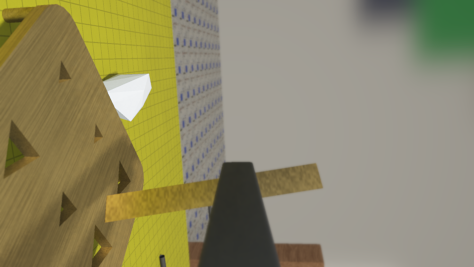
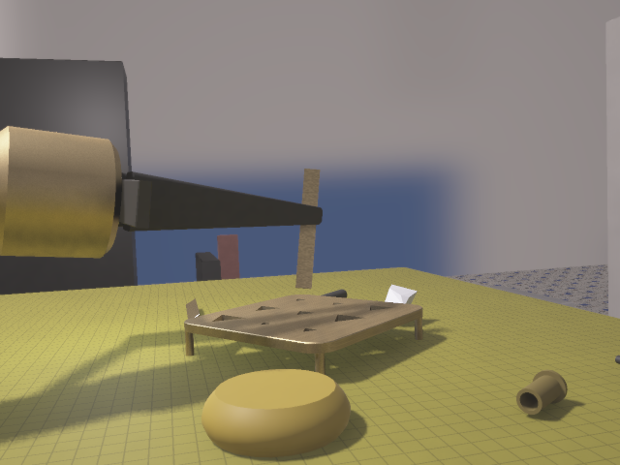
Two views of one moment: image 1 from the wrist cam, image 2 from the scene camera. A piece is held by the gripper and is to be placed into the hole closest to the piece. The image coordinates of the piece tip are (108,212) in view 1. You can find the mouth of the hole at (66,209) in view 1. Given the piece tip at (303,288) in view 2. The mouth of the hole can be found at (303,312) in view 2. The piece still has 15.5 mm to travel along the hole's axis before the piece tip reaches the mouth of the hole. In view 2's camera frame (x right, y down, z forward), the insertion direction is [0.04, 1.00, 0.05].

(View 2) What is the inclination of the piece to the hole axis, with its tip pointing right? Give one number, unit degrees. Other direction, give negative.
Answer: -6

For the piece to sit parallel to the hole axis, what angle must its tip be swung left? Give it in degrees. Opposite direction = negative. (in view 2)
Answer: -6

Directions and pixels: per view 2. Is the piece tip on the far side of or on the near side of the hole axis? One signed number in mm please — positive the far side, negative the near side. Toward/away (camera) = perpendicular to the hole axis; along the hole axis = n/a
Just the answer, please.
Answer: -1.0

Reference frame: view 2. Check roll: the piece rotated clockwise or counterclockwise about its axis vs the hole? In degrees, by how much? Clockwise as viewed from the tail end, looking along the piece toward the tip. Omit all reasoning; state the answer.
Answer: Clockwise, 21°

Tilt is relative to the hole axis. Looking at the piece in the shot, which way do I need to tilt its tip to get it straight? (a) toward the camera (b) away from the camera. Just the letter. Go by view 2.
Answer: b
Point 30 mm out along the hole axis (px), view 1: (147,209)
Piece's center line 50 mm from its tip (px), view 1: (248,190)
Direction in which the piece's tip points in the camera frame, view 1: [-0.99, 0.16, 0.01]
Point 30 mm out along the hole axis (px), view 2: (302,265)
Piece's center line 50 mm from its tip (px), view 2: (309,208)
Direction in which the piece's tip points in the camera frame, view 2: [-0.07, 0.99, -0.09]
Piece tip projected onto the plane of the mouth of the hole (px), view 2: (304,313)
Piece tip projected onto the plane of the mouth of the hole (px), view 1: (67,211)

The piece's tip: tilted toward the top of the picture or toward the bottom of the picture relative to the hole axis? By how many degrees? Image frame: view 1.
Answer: Down, 9°

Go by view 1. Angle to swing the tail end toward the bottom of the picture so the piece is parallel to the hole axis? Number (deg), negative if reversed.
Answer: 9
